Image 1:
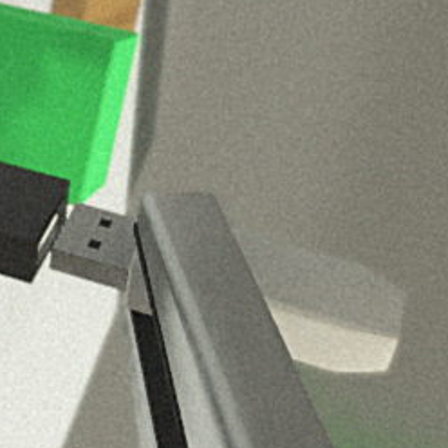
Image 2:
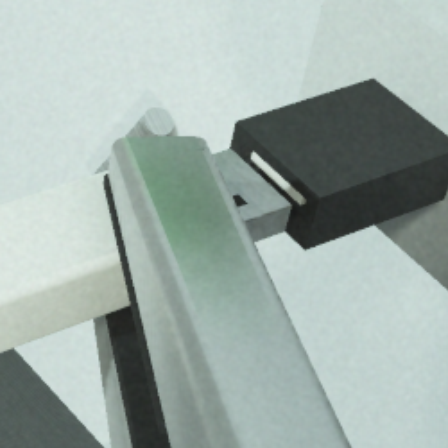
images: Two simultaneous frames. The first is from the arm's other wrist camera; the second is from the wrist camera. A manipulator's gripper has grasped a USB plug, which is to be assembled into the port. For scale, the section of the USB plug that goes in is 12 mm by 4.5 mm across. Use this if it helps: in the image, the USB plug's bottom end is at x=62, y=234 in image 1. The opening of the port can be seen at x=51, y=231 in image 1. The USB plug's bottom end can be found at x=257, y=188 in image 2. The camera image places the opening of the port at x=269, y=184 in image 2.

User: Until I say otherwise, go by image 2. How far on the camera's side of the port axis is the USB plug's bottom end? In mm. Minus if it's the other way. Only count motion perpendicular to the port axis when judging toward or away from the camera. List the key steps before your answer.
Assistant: Image 2: tip at x=257, y=188, port at x=269, y=184
Image 1: tip at x=62, y=234, port at x=51, y=231
Let g be the gap along the axis, d the offset away from image 2's camera, and s the offset downward in image 2
s ≈ 0.0 mm
In image 2 it looks 1.5 mm out along the axis: 0.82 g + 0.57 d = 1.5
In image 1 it looks 0.0 mm across the axis (down is positive): -1.0 d + 0.02 s = 0.0
Solving: g = 1.8 mm, d = 0.0 mm
Answer: 0.0
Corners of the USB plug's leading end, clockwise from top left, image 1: x=76, y=200, x=74, y=222, x=48, y=270, x=50, y=247
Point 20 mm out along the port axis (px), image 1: x=180, y=268
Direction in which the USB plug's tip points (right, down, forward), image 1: [-0.91, -0.26, 0.31]
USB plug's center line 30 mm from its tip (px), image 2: x=48, y=260
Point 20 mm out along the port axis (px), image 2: x=133, y=231
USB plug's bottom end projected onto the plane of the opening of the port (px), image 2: x=269, y=185
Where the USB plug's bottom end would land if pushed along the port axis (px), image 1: x=51, y=231
